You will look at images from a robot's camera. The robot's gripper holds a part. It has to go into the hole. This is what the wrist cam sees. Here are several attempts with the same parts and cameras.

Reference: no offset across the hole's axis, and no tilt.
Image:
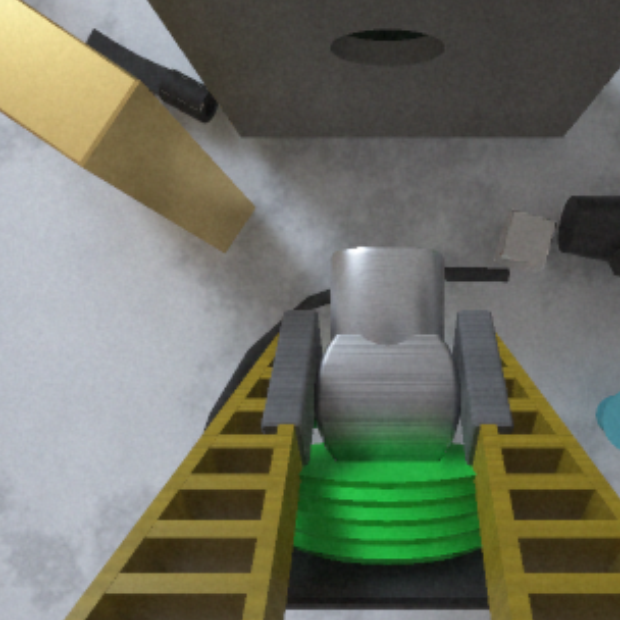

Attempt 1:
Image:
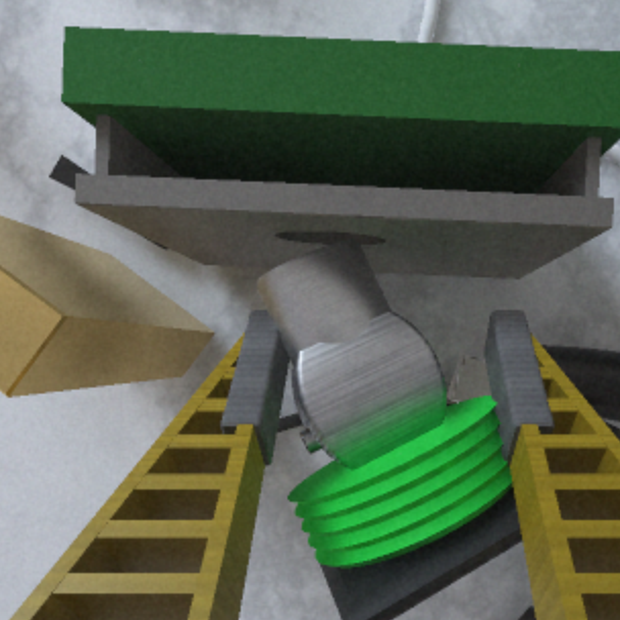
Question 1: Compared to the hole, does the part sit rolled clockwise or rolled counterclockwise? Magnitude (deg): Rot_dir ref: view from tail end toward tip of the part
Clockwise, 14°
